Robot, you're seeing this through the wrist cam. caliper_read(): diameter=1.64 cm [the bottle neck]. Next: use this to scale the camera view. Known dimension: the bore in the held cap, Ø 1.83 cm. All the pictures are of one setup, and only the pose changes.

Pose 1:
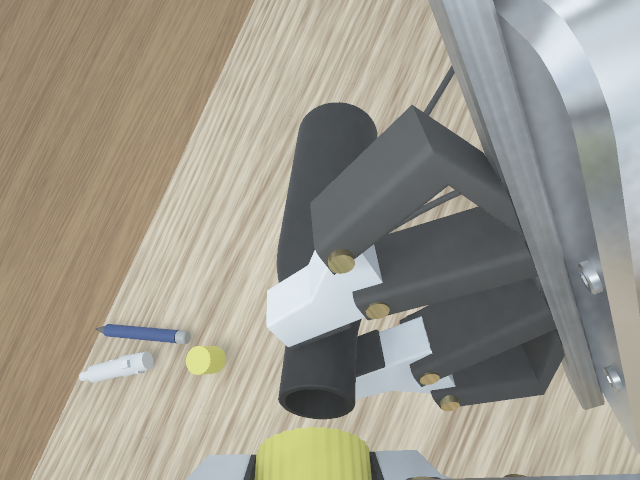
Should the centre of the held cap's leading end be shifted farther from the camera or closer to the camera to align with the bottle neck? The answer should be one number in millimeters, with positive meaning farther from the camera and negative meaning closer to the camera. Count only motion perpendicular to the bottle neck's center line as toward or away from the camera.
-4
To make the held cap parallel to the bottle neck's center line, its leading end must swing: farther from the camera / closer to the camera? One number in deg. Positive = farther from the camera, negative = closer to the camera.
-6
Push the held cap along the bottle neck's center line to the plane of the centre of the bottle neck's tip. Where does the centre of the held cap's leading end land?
(316, 412)

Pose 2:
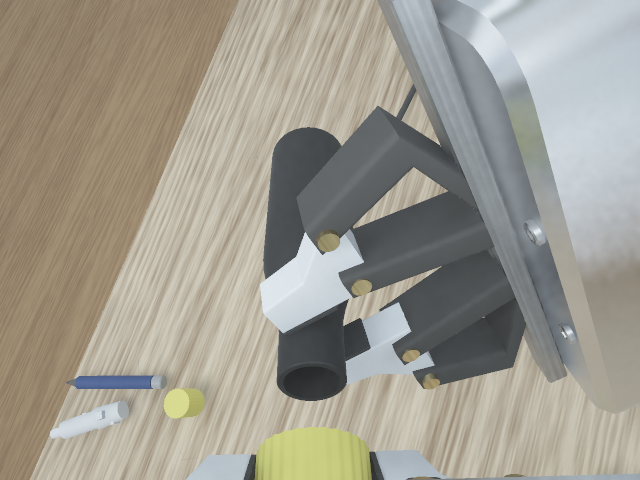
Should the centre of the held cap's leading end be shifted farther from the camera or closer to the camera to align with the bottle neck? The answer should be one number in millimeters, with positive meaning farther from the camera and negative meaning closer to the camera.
0
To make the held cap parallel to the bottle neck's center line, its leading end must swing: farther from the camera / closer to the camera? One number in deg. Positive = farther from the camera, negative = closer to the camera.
0
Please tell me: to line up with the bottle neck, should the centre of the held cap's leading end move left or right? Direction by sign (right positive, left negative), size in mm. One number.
0
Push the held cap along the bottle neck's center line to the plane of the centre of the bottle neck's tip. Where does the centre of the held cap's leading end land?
(311, 383)

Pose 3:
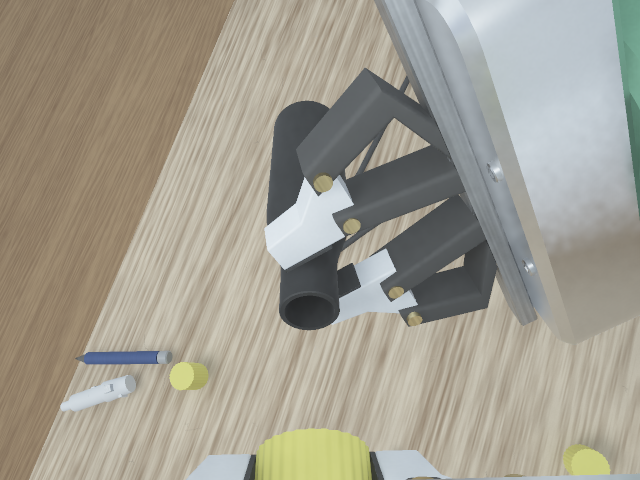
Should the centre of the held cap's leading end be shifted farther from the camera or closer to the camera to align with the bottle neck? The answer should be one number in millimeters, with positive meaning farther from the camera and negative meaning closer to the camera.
2
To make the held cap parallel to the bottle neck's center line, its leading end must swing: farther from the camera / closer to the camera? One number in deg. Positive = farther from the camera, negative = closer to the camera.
1
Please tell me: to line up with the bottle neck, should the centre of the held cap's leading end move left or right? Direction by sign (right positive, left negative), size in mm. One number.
0
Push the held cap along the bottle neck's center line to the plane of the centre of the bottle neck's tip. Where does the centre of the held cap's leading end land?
(310, 307)

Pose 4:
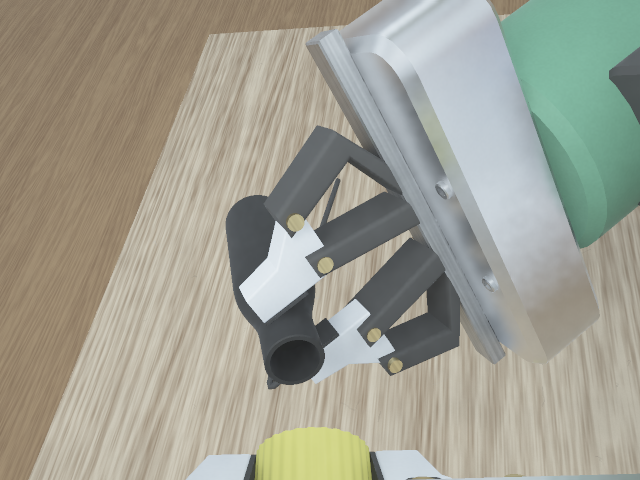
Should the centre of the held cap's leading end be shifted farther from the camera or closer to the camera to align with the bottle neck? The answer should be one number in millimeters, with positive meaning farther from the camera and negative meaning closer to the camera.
1
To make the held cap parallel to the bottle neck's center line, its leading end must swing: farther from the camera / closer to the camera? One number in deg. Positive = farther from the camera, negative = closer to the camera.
15
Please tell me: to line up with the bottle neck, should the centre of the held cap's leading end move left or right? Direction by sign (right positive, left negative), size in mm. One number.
2
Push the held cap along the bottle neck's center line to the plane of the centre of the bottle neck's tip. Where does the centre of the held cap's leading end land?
(288, 359)

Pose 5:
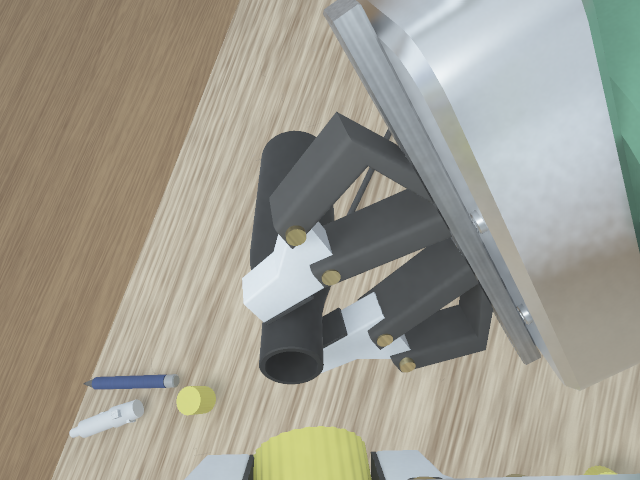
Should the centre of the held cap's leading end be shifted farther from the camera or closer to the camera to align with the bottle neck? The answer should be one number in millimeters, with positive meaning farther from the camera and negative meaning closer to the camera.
6
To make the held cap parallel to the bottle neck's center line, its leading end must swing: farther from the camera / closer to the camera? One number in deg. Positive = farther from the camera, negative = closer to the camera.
0
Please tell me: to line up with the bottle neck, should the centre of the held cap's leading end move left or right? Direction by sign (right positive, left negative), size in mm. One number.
-4
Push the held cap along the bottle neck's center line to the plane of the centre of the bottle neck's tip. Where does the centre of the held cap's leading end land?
(308, 353)
